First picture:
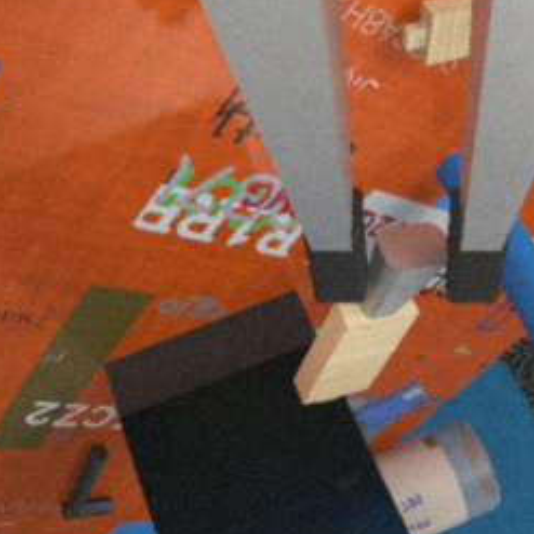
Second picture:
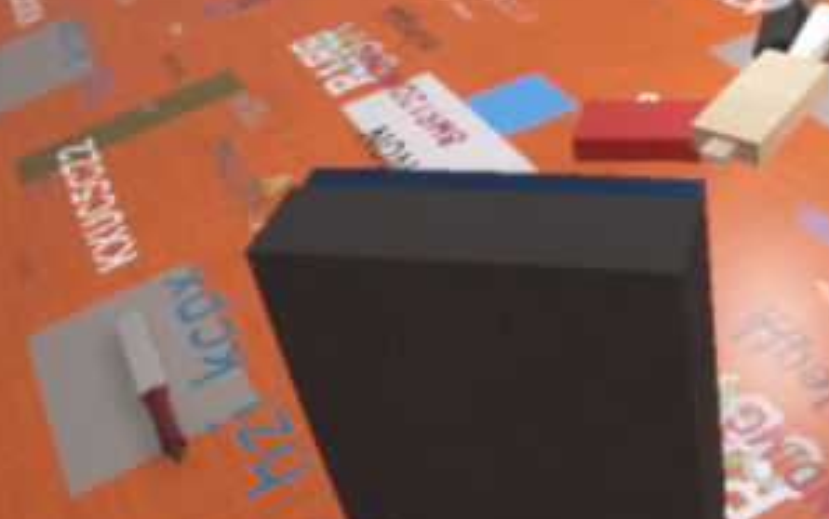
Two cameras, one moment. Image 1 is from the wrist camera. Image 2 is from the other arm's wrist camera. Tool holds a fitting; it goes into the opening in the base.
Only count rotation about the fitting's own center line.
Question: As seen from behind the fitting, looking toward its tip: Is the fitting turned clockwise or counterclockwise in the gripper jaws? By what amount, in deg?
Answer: 25 degrees counterclockwise
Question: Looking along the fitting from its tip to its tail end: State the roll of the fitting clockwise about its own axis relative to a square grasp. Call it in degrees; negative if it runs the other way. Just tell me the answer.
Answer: 25
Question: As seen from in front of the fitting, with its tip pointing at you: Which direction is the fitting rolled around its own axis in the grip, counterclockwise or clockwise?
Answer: Clockwise
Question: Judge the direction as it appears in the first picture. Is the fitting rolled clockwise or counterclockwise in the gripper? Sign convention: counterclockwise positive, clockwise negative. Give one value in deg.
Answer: 25
